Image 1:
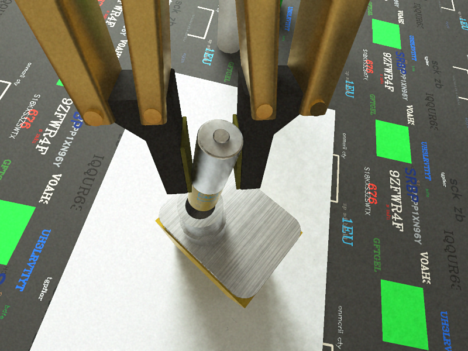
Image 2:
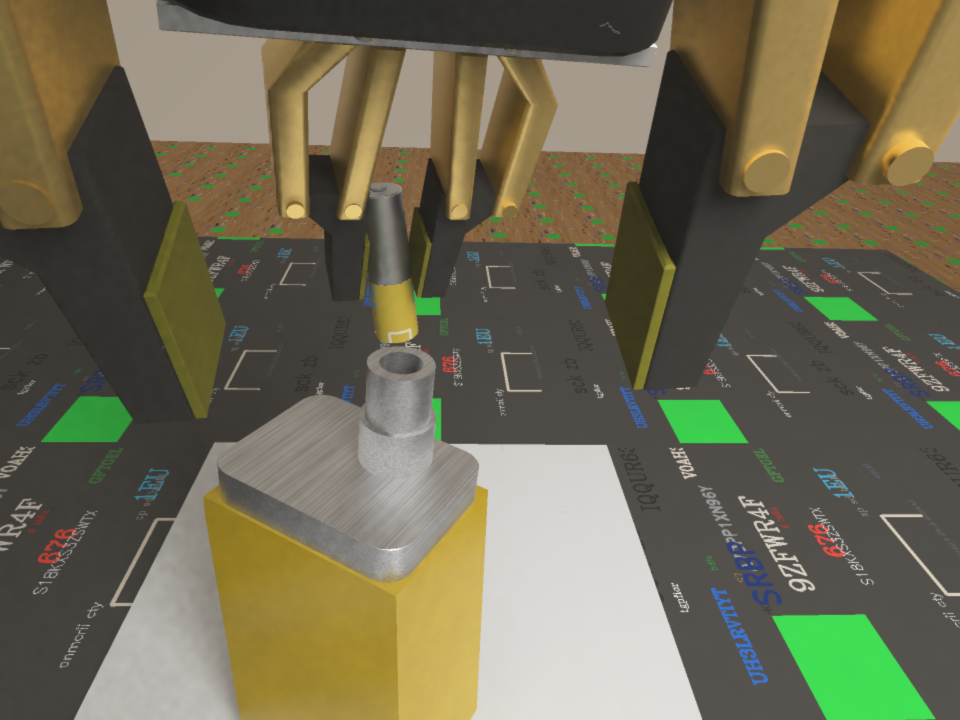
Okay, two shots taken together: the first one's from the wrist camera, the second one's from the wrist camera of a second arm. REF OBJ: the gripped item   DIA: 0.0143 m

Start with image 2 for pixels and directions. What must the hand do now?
Swing the gripped item's rear end 9 deg right and 2 deg away from the camera, pivoting on its tip. Move the gripped item 2 mm right. Then guide it straight in.
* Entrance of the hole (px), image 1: (200, 204)
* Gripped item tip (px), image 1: (203, 196)
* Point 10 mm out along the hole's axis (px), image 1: (198, 197)
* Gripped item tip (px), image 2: (397, 333)
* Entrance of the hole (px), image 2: (401, 362)
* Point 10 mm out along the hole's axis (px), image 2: (403, 337)
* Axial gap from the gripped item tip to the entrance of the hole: 12 mm
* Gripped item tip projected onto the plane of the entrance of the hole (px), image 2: (395, 363)
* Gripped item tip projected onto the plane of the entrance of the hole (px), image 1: (204, 204)
